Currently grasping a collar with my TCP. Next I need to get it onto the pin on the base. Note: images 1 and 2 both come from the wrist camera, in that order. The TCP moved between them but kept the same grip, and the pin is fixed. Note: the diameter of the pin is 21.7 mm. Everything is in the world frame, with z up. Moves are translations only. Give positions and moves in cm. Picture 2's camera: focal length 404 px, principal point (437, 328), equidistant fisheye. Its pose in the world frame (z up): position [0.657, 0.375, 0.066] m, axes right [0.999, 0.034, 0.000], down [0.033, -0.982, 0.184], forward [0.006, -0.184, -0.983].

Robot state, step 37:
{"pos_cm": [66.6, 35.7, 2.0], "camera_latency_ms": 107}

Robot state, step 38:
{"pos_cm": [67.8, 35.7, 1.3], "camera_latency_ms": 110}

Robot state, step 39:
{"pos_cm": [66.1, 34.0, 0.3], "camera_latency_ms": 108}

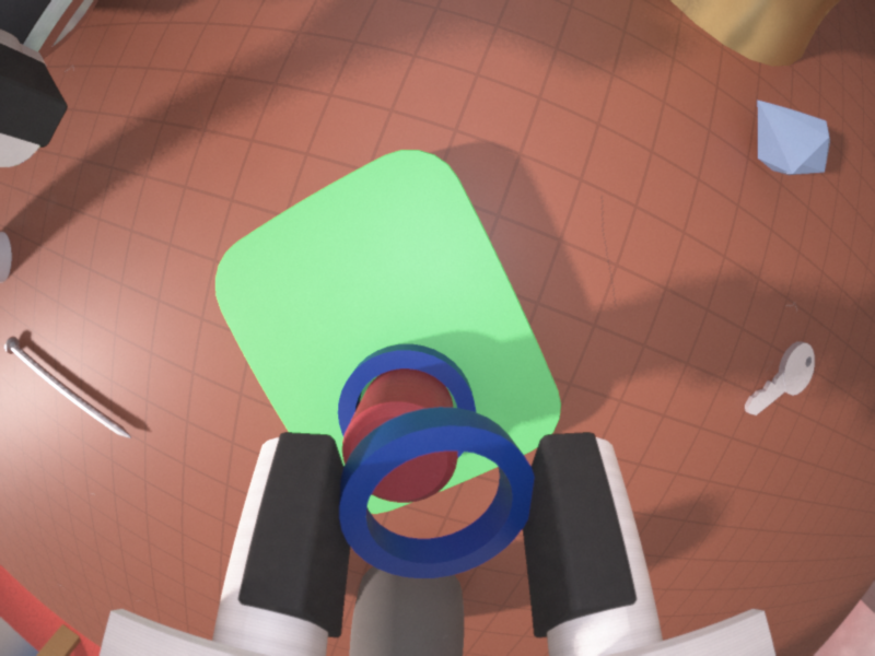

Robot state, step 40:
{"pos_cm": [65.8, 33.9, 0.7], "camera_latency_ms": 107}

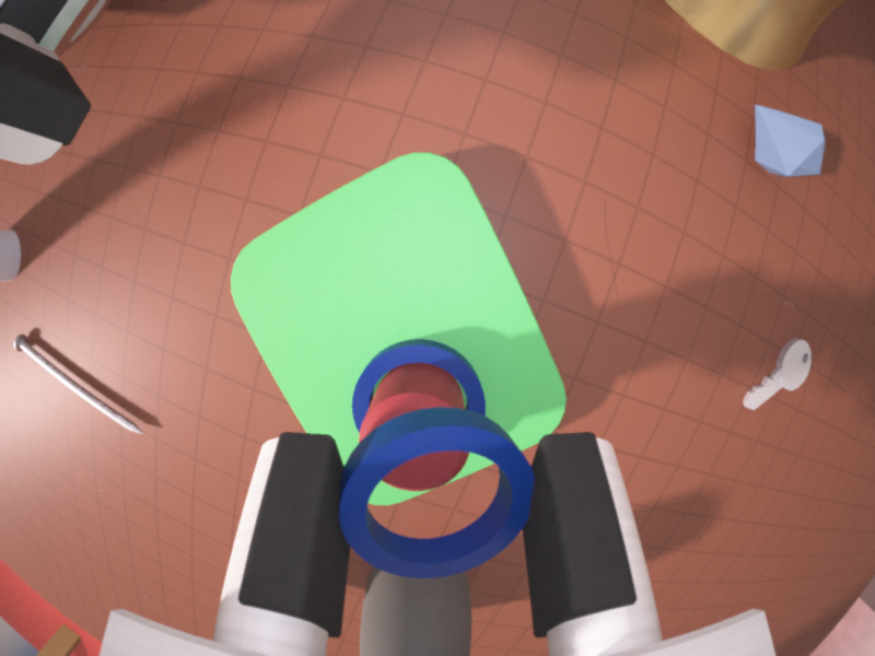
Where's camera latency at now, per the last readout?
107 ms
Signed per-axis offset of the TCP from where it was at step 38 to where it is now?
[-2.0, -1.8, -0.6]
